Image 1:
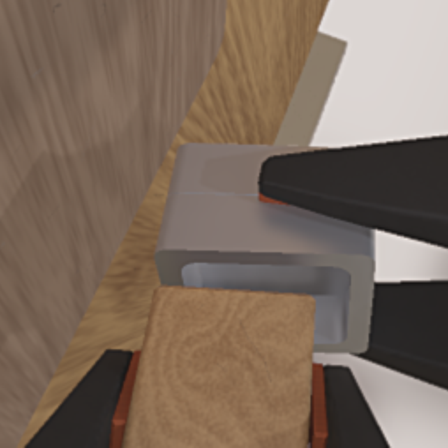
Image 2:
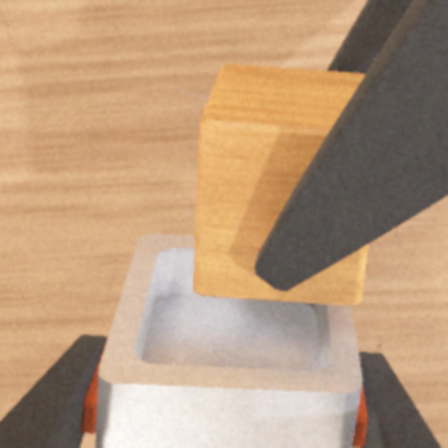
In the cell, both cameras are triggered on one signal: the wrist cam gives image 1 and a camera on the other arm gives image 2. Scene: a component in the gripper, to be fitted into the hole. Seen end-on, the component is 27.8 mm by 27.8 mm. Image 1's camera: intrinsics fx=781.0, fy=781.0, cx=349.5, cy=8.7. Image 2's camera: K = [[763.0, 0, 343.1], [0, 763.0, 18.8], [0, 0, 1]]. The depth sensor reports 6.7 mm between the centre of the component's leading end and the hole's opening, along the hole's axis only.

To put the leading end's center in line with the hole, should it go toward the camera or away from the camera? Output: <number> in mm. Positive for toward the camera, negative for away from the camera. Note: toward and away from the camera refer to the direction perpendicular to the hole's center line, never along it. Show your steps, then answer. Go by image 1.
Image 1: leading end at x=236, y=322, hole at x=268, y=306
Image 2: leading end at x=281, y=255, hole at x=238, y=303
Let g be the gap along the axis, d the offset away from image 1's camera, and s the offset to the right in image 1
s ≈ -5.8 mm
In image 1 it looks 3.1 mm out along the axis: 0.89 g + 0.45 d + 0.01 s = 3.1
In image 2 it looks 6.8 mm across the axis (right is positive): -1.0 d - 0.08 s = 6.8
Solving: g = 6.8 mm, d = -6.3 mm
Answer: -6.3
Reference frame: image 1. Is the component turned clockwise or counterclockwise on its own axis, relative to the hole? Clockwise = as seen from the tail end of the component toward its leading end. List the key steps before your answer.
Across its leading end, its midline runs from x=164, y=317 to x=307, y=326
Matched to the hole, that would run from x=164, y=320 to x=307, y=324
So it's rolled about 4° clockwise
Answer: Clockwise
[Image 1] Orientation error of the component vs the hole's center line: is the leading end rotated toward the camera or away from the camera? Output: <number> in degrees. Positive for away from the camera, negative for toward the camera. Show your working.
Leading end at x=236, y=322
20 mm back along its center line: x=221, y=441
If it were straight, that would be at x=221, y=440
The difference has a component of 1.6 px away from the camera
At about 2.19 px/mm, that's 1.6 / 2.19 = 0.7 mm
Its tail end leans asin(0.7 / 20) = 2° that way, so its leading end points toward the camera
Answer: -2
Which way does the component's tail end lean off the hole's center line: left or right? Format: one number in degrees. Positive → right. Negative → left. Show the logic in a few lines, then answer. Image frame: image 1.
Leading end at x=236, y=322
20 mm back along its center line: x=221, y=441
If it were straight, that would be at x=221, y=440
The difference has a component of 0.4 px left
At about 6.1 px/mm, that's 0.4 / 6.1 = 0.1 mm
Its tail end leans asin(0.1 / 20) = 0° that way
Answer: 0
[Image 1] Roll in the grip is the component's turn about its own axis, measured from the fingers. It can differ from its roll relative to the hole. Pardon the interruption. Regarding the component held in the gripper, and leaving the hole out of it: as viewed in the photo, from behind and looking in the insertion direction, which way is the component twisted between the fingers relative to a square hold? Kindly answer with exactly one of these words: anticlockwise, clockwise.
anticlockwise
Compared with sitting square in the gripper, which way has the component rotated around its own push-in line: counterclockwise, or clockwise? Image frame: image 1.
It has rotated counterclockwise, by 3 degrees.
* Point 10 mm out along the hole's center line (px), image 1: x=264, y=357
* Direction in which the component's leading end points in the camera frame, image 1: [0.02, -0.70, 0.71]
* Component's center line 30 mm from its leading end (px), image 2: x=293, y=100
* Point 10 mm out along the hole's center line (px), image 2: x=243, y=253
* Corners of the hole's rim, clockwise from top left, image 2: x=159, y=246, x=322, y=256, x=334, y=372, x=130, y=362
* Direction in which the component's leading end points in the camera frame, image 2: [-0.09, 0.96, 0.27]
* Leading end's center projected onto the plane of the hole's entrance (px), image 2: x=277, y=287
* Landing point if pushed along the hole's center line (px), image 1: x=240, y=288
